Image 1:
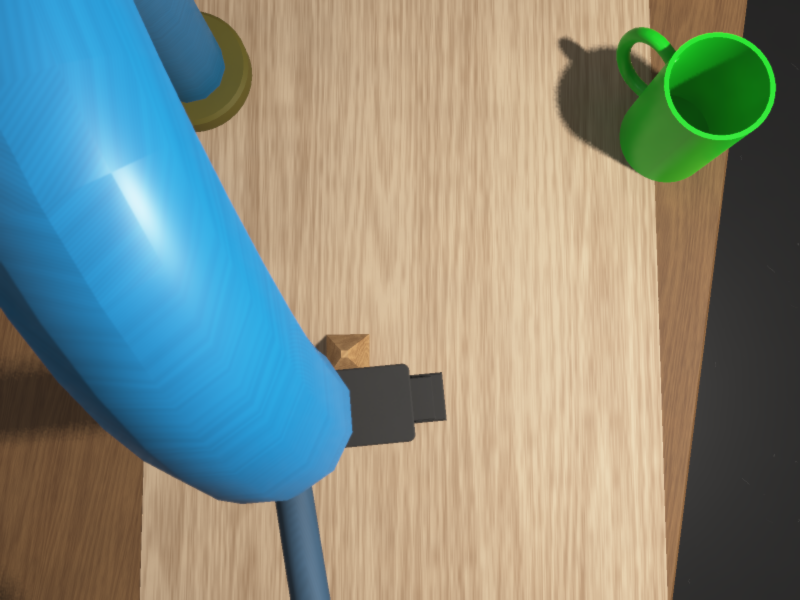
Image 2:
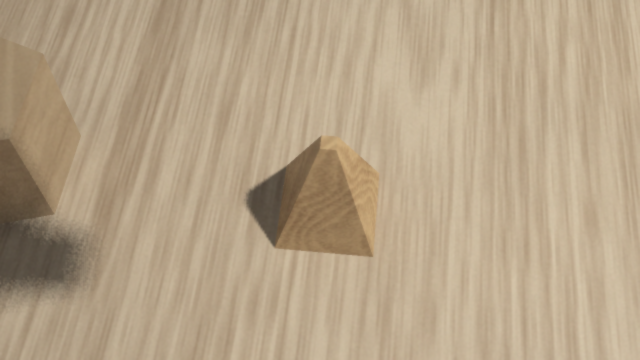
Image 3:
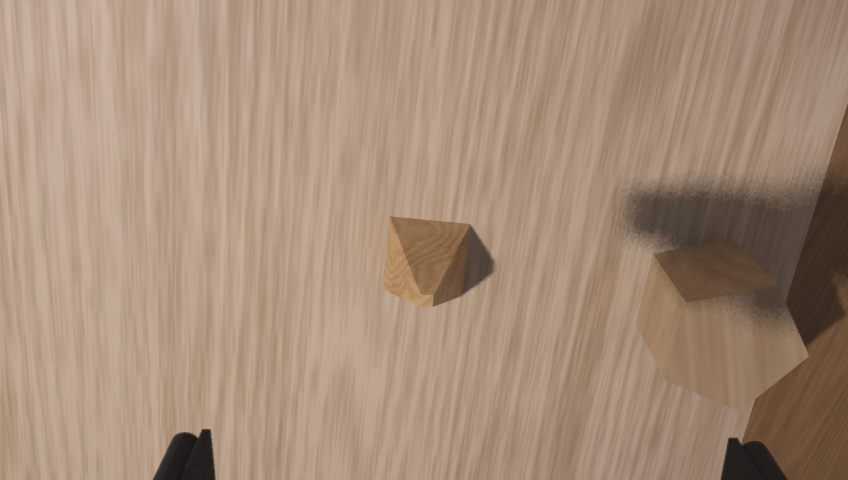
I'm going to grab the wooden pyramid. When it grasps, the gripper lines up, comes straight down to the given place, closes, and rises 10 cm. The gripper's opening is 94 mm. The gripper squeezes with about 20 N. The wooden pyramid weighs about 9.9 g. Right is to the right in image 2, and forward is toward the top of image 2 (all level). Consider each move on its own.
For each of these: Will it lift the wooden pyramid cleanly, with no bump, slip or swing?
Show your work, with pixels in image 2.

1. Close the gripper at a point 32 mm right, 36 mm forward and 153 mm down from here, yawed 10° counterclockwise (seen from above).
Open fingertips: (256, 182) and (552, 141)
Their height above the table: 25 mm
Way in: clear.
The fingers overlap it by 15 mm from their tips.
Width at the pads: 16 mm
Once gripped, the pads press on it about 20° from head-on.
Weight: about 9.9 g
Center of mass: (328, 192), 0 mm horizontally from the middle of where it's gripped
The pads can hold that.
Answer: Yes

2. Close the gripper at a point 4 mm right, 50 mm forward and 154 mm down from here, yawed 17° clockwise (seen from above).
Open fingertips: (183, 91) and (460, 165)
Their height above the table: 24 mm
Way in: clear.
The fingers overlap it by 7 mm from their tips.
They meet a corner or a slope.
That's too steep for friction to hold.
Answer: No

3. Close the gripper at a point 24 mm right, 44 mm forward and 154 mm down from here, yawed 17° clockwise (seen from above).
Open fingertips: (242, 105) and (527, 181)
Their height above the table: 24 mm
Way in: clear.
The fingers overlap it by 5 mm from their tips.
They only catch its edge, so the first finger pushes it aside.
Answer: No

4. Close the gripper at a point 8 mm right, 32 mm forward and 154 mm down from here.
Open fingertips: (180, 171) and (483, 175)
Their height above the table: 24 mm
Way in: clear.
The fingers overlap it by 16 mm from their tips.
Width at the pads: 15 mm
Once gripped, the pads press on it about 20° from head-on.
Weight: about 9.9 g
Center of mass: (328, 192), 0 mm horizontally from the middle of where it's gripped
The pads can hold that.
Answer: Yes

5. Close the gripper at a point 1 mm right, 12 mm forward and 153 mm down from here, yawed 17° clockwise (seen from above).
Open fingertips: (160, 188) and (461, 275)
Their height above the table: 25 mm
Way in: clear.
Between the pads: nothing. They close 5 mm to the side of it.
Answer: No

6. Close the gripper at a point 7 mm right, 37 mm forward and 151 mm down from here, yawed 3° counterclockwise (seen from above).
Open fingertips: (174, 158) and (477, 150)
Their height above the table: 28 mm
Way in: clear.
The fingers overlap it by 12 mm from their tips.
Width at the pads: 13 mm
Once gripped, the pads press on it about 20° from head-on.
Weight: about 9.9 g
Center of mass: (328, 192), 1 mm horizontally from the middle of where it's gripped
The pads can hold that.
Answer: Yes
